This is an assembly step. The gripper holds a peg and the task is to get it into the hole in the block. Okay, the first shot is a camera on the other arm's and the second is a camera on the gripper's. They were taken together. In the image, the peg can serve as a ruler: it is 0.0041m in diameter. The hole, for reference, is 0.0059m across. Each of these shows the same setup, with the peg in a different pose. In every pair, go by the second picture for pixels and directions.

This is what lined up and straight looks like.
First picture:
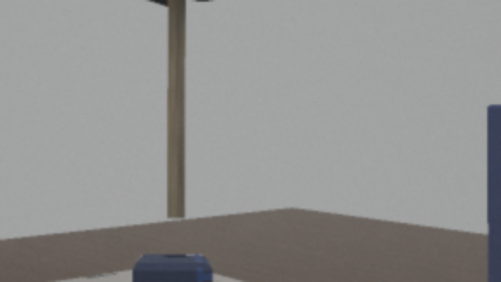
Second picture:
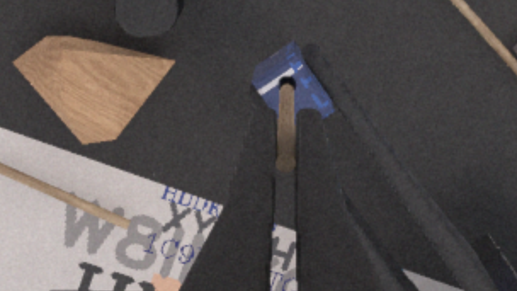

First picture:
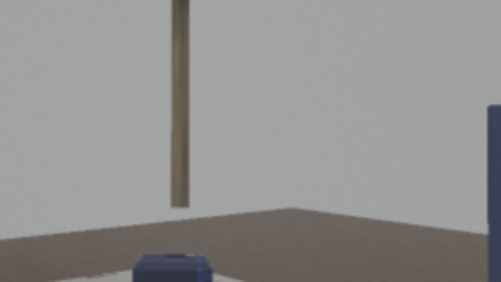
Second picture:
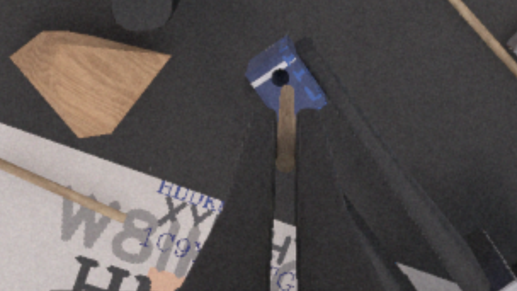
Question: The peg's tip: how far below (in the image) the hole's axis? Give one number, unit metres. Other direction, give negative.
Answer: +0.0019
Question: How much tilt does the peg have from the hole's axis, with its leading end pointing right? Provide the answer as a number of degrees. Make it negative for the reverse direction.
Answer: 0
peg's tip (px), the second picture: (287, 91)

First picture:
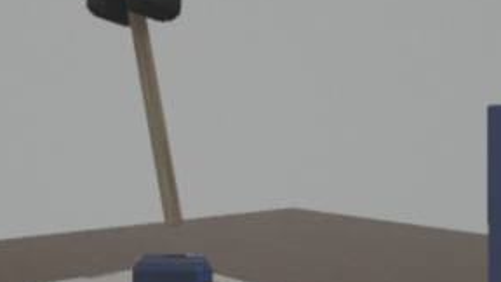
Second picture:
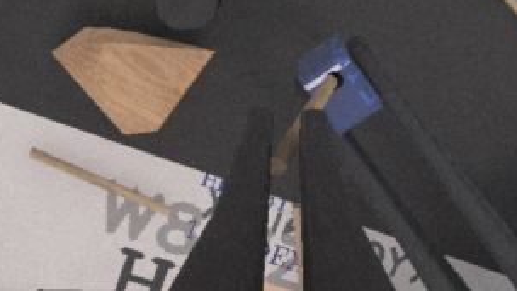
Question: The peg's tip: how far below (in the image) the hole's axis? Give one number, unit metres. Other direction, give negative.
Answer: -0.0014
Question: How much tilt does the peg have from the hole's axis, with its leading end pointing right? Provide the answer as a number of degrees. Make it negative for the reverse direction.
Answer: +12
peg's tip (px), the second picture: (330, 81)

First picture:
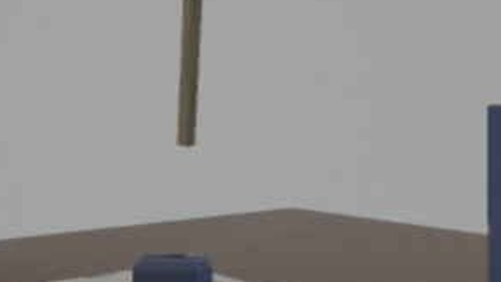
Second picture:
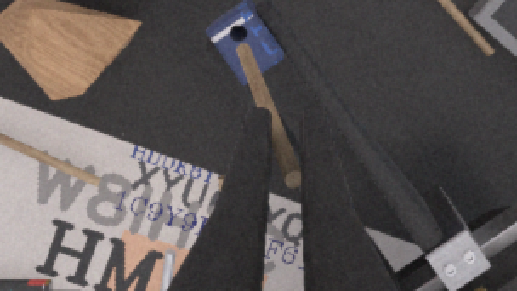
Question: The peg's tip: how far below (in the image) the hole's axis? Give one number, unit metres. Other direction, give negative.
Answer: +0.0012
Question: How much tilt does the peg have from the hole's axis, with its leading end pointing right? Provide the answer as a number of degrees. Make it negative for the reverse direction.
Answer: -13
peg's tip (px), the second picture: (243, 49)

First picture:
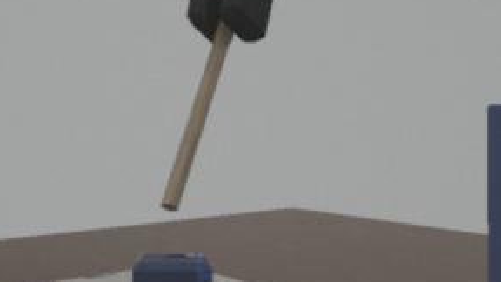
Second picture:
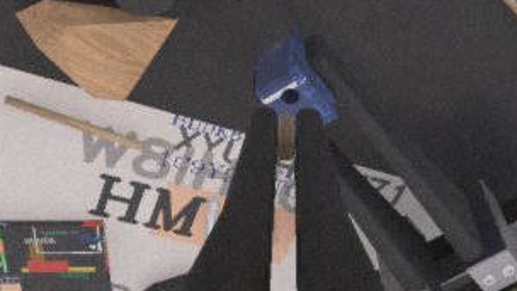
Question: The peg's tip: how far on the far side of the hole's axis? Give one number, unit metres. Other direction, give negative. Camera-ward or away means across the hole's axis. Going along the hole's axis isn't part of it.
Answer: +0.0012
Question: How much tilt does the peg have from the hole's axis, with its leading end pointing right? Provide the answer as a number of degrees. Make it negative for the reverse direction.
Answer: 0
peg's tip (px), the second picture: (286, 119)
